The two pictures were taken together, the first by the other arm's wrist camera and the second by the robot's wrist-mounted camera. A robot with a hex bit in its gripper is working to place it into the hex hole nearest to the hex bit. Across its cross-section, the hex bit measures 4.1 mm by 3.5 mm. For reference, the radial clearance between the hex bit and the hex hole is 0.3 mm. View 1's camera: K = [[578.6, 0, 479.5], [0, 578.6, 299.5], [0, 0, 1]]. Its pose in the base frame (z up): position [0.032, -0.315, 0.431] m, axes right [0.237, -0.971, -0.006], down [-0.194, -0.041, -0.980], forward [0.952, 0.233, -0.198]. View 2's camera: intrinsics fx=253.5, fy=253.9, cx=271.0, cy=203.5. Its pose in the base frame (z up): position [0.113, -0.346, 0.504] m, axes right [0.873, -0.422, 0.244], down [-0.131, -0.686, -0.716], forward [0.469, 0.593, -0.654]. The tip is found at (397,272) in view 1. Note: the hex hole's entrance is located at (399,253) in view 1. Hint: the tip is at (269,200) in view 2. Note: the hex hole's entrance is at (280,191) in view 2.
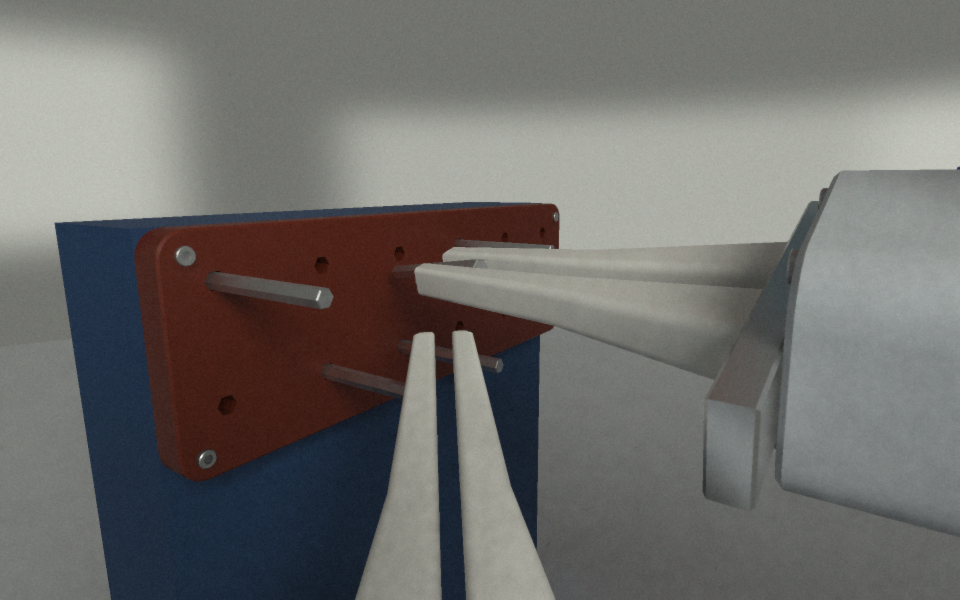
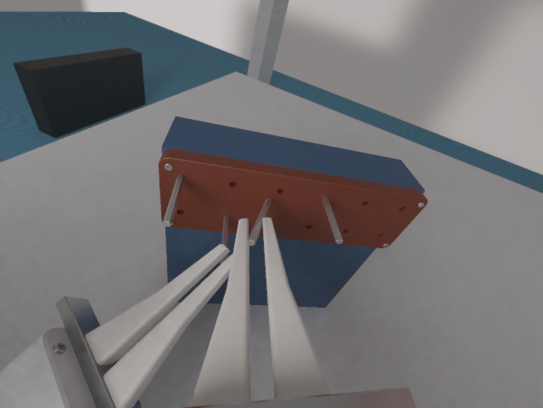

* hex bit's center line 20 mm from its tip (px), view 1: (434,270)
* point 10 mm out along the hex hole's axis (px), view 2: (282,202)
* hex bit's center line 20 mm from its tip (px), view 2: (261,219)
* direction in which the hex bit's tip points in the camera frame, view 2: [0.20, -0.50, 0.84]
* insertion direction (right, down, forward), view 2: [-0.08, -0.69, 0.72]
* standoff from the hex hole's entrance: 5 mm
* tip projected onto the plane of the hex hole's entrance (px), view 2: (268,194)
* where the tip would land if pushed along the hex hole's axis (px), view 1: (384,270)
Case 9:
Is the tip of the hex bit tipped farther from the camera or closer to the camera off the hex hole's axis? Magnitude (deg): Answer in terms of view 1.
20° farther
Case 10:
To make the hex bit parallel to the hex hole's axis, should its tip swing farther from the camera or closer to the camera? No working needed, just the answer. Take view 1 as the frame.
closer
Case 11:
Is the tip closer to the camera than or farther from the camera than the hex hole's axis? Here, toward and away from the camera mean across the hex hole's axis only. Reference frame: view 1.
closer
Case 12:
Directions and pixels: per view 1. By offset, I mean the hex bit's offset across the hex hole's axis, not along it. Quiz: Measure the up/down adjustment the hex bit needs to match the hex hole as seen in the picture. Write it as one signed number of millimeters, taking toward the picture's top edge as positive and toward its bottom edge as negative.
+5 mm
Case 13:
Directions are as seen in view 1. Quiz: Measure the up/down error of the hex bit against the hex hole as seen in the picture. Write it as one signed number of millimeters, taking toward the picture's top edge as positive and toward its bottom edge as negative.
-5 mm
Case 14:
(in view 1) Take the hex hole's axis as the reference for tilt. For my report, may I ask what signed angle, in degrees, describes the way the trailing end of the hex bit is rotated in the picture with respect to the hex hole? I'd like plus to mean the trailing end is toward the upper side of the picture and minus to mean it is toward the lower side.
+5°
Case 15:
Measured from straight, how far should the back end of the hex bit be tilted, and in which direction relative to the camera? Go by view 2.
15°, away from the camera
